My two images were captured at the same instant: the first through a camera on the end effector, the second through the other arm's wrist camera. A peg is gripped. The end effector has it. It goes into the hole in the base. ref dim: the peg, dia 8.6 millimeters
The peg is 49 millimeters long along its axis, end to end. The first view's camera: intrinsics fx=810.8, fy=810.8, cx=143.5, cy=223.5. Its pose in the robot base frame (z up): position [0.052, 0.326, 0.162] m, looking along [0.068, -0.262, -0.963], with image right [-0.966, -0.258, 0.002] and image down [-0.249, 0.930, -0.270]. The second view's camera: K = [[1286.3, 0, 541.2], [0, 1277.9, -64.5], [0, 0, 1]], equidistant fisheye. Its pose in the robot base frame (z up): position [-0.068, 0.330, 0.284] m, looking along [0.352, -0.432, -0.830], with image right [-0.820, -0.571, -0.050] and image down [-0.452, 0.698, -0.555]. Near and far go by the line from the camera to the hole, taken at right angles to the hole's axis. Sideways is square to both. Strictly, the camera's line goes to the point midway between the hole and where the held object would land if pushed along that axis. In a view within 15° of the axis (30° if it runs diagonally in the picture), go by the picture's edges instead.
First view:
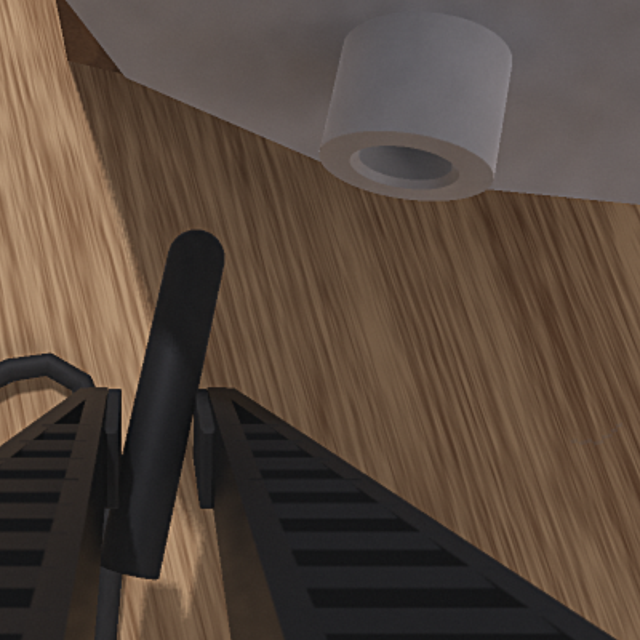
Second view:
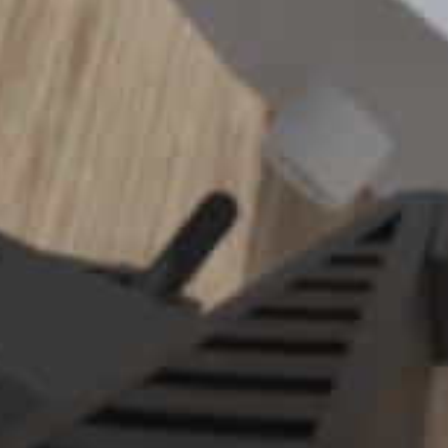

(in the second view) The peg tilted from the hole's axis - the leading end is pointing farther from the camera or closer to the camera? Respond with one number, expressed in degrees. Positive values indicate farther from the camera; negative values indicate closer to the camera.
1

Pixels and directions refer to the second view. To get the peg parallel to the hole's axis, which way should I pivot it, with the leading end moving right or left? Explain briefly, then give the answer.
Leading end at (231, 195)
20 mm back along its center line: (172, 269)
If it were straight, that would be at (170, 267)
The difference has a component of 3.1 px right
At about 4.9 px/mm, that's 3.1 / 4.9 = 0.6 mm
Its back end leans asin(0.6 / 20) = 2° that way, so its leading end points left
Final answer: right

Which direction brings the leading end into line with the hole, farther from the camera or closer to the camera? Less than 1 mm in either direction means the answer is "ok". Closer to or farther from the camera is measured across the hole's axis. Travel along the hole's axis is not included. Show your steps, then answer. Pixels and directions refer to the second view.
The second view: leading end at (231, 195), hole at (299, 176)
The first view: leading end at (202, 231), hole at (403, 168)
Let g be the gap along the axis, d the offset away from the second view's camera, and s the offset to the right in the second view
s ≈ -7.7 mm
In the second view it looks 12.2 mm out along the axis: 0.98 g + 0.18 d = 12.2
In the first view it looks -26.9 mm across the axis (right is positive): -0.63 d + 0.78 s = -26.9
Solving: g = 6.4 mm, d = 33.2 mm
Final answer: closer

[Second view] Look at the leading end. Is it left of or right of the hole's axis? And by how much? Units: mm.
left, 7.7 mm
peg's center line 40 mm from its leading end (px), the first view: (142, 503)
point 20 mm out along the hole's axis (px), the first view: (372, 329)
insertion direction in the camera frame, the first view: [0.26, -0.93, 0.26]
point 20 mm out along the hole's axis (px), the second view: (230, 259)
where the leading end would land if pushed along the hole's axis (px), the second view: (250, 173)
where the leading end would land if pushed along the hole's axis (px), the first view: (211, 193)

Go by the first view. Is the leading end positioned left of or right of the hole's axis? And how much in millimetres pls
left, 24.0 mm
